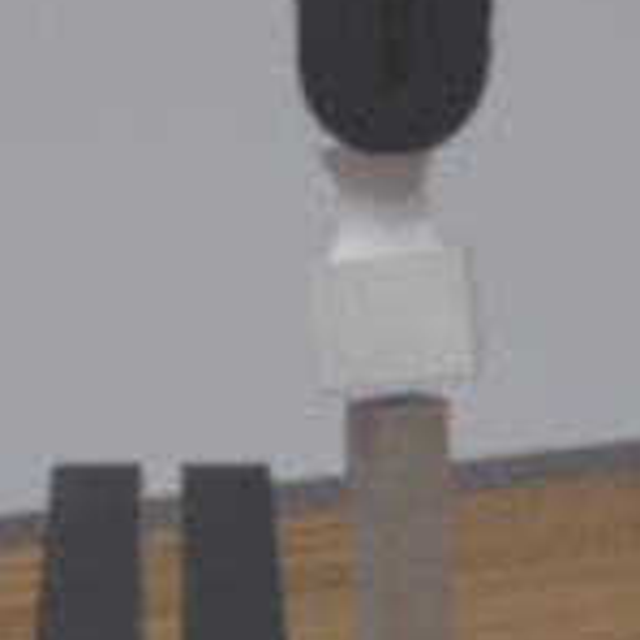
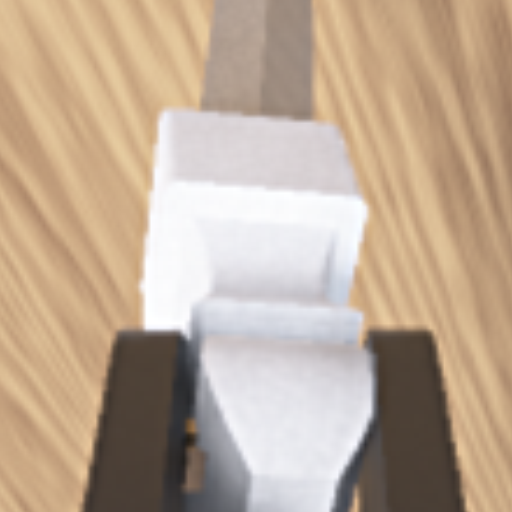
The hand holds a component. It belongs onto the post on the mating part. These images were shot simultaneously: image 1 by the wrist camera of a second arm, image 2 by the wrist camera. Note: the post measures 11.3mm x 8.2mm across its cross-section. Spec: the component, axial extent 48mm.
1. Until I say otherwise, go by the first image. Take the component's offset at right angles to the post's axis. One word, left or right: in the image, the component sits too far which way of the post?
right
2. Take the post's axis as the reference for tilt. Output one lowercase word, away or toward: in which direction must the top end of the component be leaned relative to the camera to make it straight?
toward
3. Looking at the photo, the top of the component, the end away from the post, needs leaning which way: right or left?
right
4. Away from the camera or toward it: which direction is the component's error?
Toward the camera.
